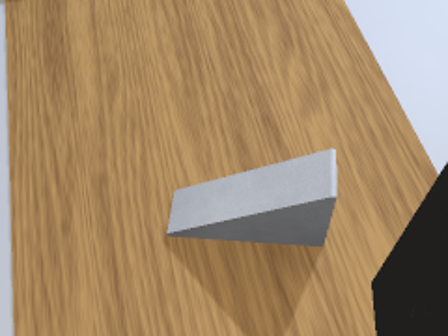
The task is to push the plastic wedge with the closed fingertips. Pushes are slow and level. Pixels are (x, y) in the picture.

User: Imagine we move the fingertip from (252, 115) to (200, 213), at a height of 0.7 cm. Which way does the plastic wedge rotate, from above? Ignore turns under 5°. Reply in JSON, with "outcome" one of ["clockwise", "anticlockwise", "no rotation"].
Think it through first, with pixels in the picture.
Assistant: In the picture, it goes mostly down.
The center of mass is at (270, 204). Projected to the push's height, it's at (269, 214).
The push's line passes left of the center of mass.
Pushing down, left of the center of mass, turns it counterclockwise.
Answer: {"outcome": "anticlockwise"}
